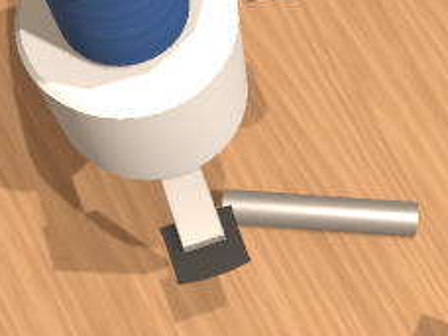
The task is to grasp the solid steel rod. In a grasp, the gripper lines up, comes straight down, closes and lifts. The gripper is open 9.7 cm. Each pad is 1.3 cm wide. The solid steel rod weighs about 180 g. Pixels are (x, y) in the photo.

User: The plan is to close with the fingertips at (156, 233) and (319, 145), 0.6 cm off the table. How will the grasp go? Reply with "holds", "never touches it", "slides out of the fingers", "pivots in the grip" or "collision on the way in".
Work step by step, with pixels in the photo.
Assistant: Way in: clear.
The fingers overlap it by 1.2 cm from their tips.
They meet a corner or a slope.
That's too steep for friction to hold.
Answer: slides out of the fingers
